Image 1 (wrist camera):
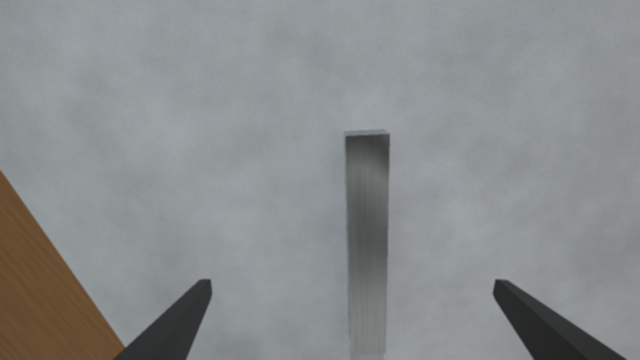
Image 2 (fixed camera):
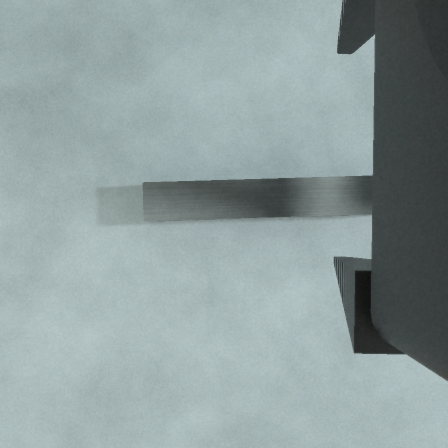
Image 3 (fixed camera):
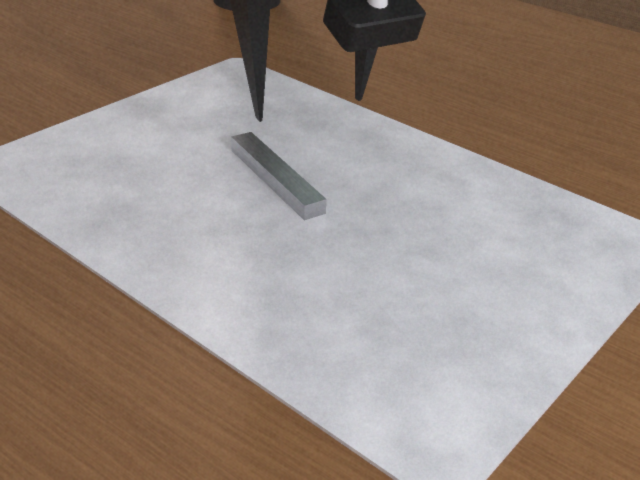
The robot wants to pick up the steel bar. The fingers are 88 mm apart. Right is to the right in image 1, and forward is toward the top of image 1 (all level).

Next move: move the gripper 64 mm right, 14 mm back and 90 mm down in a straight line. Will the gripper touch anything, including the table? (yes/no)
yes
